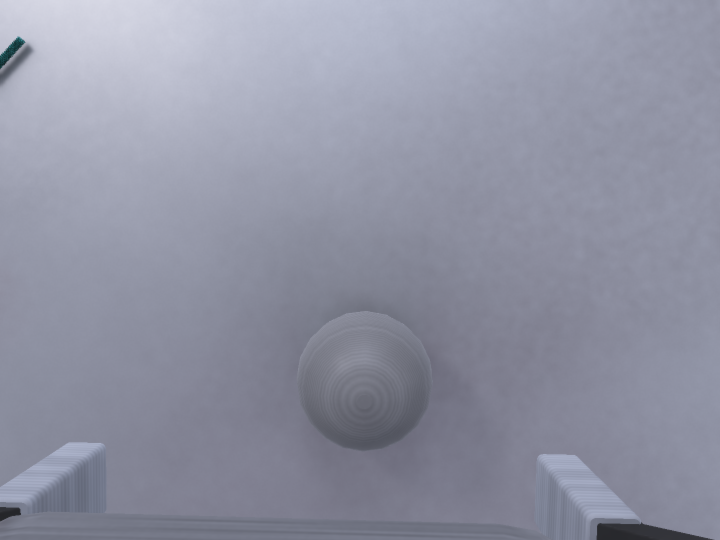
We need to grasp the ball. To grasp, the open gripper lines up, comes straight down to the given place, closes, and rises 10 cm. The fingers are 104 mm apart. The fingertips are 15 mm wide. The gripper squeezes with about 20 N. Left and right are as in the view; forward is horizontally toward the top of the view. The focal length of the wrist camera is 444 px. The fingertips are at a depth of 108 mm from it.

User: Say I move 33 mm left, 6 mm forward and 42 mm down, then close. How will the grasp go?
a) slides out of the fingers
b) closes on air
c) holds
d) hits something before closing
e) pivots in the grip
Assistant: d

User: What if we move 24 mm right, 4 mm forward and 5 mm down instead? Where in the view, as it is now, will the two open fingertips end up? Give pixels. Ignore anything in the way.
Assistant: (211, 452) and (622, 462)

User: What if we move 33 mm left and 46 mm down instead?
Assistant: (89, 409) and (388, 416)

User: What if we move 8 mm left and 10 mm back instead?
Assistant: (75, 517) and (500, 529)

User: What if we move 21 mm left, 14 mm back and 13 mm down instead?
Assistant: (58, 500) and (436, 510)

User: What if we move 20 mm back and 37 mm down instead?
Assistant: (173, 478) and (490, 486)
